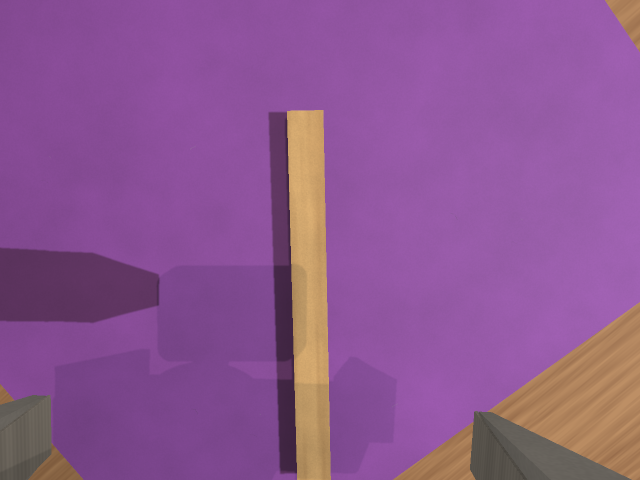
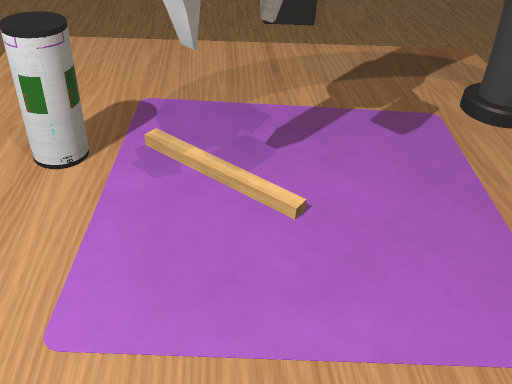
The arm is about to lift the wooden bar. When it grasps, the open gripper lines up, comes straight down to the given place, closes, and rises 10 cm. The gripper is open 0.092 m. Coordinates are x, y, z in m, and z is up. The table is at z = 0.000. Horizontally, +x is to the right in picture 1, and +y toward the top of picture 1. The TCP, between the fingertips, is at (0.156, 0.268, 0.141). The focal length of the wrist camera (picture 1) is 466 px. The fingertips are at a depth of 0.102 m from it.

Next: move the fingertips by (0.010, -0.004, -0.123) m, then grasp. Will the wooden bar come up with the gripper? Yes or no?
No

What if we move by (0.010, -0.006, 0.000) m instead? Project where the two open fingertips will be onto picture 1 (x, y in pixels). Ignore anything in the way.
(101, 451) and (518, 466)

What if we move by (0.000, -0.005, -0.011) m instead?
(78, 421) and (456, 435)

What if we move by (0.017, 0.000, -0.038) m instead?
(180, 362) and (487, 373)
